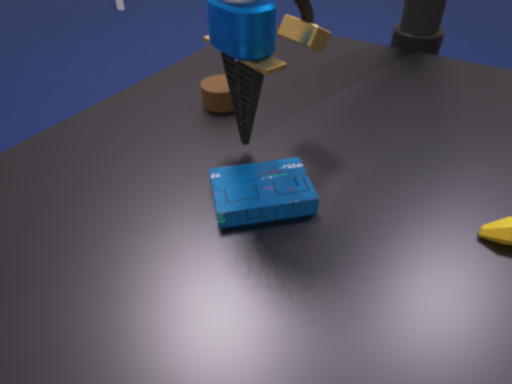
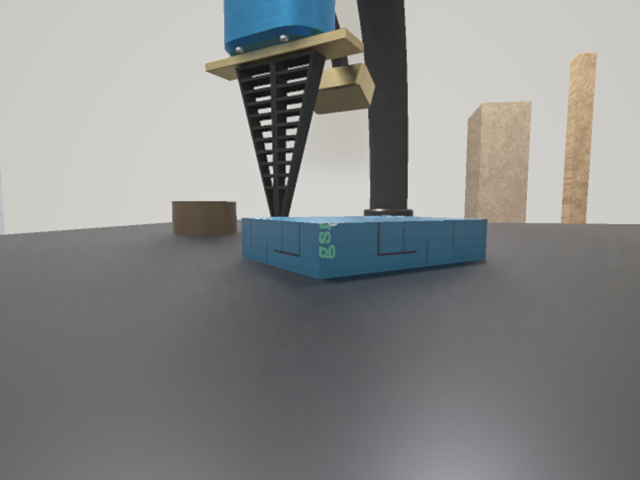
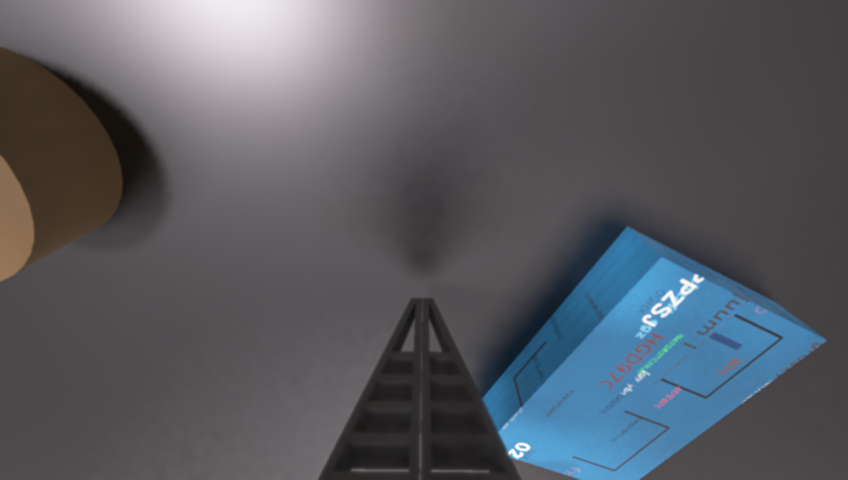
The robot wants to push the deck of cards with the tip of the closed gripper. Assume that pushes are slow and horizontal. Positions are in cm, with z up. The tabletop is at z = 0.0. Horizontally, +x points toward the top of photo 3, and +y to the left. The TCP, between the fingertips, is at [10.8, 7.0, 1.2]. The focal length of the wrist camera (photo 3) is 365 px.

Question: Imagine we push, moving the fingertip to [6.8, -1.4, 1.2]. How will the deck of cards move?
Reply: It slides along with almost no turn.

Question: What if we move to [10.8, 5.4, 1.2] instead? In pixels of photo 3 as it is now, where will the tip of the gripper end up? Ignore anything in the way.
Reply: [470, 305]

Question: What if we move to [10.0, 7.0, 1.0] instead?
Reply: [422, 319]

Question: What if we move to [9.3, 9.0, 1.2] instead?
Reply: [362, 339]
